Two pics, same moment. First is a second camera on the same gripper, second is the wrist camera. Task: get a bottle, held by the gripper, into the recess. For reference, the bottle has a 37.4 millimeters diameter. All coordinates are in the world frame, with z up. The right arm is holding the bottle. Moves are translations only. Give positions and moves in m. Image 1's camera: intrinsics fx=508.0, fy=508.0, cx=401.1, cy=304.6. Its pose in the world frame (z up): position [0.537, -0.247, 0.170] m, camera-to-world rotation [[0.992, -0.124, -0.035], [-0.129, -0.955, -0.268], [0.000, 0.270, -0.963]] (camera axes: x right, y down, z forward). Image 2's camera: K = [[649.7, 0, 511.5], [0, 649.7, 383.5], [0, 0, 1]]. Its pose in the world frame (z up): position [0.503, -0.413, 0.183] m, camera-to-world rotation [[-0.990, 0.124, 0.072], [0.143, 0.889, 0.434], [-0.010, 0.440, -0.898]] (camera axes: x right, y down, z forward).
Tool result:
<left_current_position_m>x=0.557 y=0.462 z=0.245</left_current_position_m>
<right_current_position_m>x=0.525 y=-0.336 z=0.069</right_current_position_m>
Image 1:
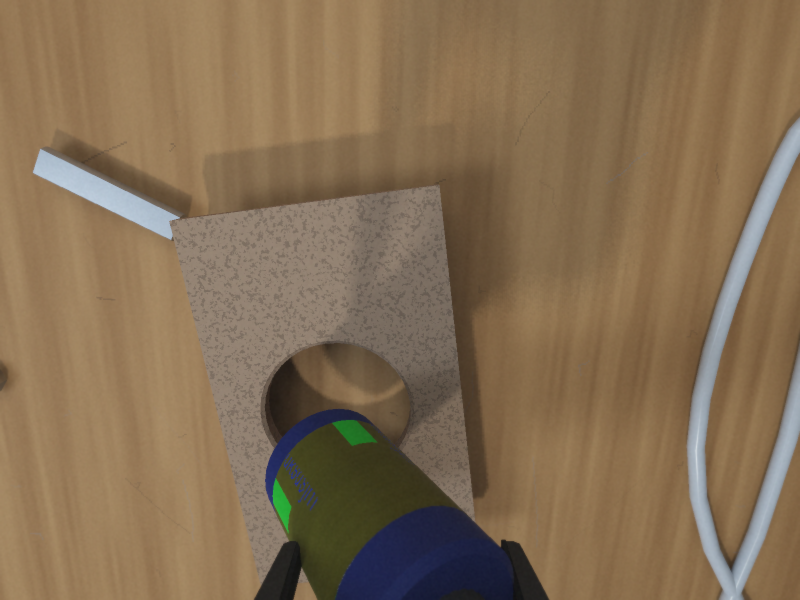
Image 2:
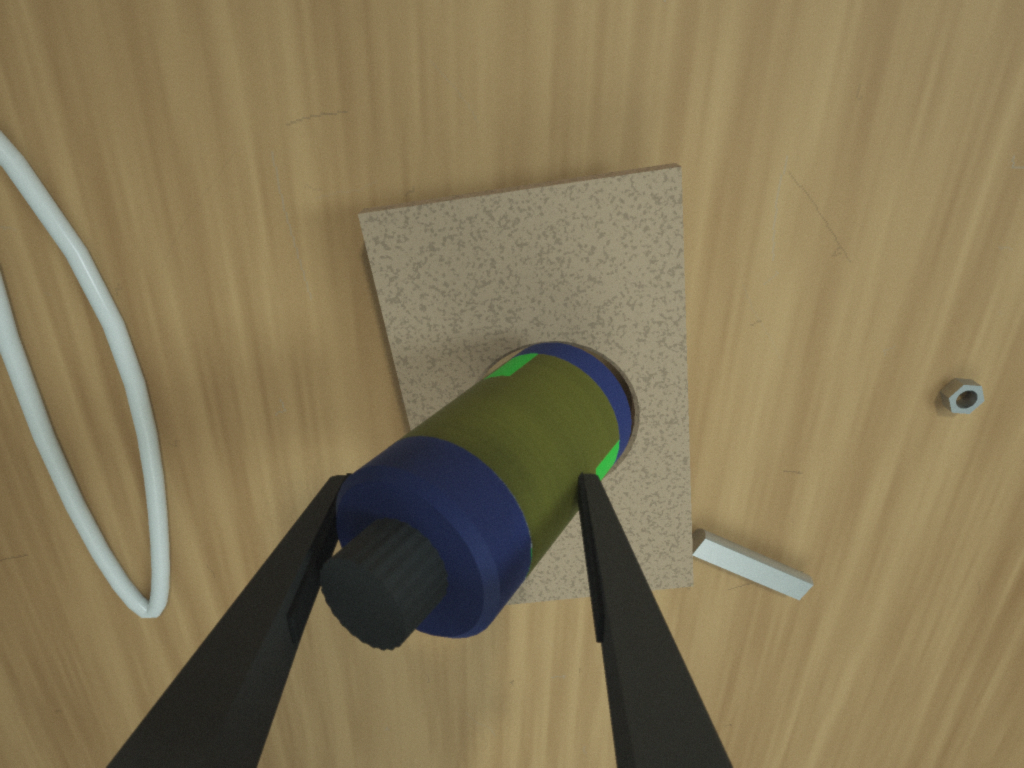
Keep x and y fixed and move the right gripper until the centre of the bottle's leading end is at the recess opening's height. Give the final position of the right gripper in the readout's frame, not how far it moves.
x=0.525 y=-0.336 z=0.058
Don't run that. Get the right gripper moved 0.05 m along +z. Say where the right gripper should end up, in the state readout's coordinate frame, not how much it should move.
x=0.525 y=-0.336 z=0.119
